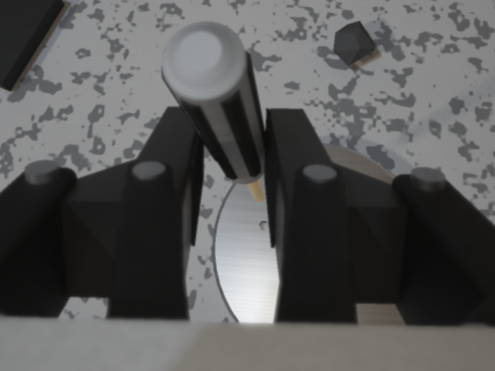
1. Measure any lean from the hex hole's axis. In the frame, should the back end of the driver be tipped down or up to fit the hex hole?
up

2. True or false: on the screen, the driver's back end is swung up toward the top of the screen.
False

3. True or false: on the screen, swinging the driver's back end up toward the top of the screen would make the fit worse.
False

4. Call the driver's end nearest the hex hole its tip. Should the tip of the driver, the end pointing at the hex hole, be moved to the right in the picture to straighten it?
No

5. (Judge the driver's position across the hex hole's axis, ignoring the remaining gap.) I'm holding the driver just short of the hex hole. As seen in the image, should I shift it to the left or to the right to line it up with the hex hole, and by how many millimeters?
To the right, 2 mm

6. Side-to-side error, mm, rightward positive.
-2 mm

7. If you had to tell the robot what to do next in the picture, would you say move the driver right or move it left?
I'd say move it right.

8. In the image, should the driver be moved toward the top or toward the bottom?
Bottom

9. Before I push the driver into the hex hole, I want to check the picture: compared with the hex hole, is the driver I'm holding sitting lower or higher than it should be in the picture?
higher

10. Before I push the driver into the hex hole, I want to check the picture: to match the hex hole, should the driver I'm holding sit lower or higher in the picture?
lower
